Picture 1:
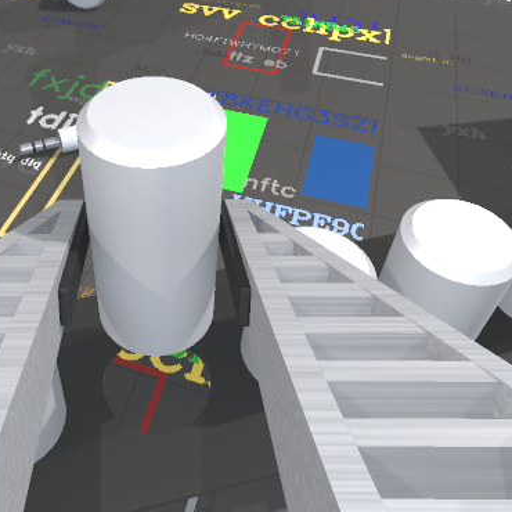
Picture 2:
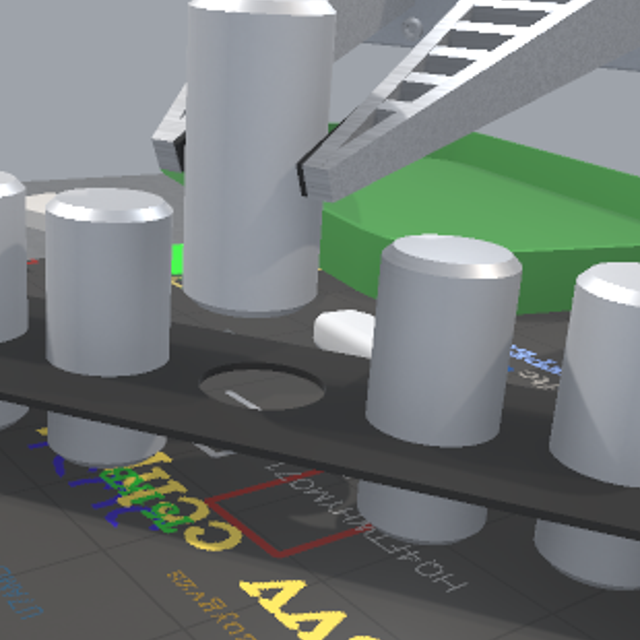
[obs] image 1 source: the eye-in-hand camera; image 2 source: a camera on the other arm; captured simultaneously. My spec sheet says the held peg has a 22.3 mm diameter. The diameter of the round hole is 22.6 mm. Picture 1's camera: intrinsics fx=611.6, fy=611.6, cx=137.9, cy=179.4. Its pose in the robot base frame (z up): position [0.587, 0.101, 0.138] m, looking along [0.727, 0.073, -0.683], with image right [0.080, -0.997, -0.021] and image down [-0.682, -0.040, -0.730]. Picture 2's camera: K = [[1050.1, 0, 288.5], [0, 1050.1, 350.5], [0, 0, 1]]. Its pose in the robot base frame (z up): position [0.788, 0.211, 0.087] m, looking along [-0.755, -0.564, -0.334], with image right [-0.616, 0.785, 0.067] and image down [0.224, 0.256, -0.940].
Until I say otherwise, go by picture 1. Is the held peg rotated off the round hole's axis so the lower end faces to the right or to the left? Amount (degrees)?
Right, 0.9 deg
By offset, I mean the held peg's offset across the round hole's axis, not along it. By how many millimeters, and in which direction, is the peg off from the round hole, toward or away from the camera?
5 mm away from the camera
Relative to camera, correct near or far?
Near
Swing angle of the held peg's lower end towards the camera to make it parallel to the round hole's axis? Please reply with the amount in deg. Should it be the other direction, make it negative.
-2.3
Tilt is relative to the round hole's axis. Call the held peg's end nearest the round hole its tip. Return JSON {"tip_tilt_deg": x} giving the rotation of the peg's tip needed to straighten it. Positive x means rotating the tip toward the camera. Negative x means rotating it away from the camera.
{"tip_tilt_deg": -2.3}
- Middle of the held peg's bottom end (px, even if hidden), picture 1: x=156, y=311
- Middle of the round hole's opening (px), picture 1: x=156, y=381
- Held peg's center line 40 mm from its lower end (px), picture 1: x=152, y=152
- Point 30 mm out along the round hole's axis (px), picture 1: x=156, y=295
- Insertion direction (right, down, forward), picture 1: [0.02, 0.73, 0.68]
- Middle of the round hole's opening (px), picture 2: x=262, y=384
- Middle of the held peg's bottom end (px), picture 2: x=249, y=298
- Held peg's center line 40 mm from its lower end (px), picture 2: x=260, y=50
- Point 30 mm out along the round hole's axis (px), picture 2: x=272, y=217
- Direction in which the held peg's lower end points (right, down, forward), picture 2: [-0.06, 0.93, 0.37]
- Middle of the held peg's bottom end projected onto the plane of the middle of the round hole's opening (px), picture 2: x=244, y=393
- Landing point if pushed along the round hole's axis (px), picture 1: x=156, y=357
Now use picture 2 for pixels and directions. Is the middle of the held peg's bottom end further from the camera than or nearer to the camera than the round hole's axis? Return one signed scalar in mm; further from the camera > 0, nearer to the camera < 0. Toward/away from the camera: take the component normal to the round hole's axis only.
-5
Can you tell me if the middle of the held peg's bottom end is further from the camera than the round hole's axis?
No
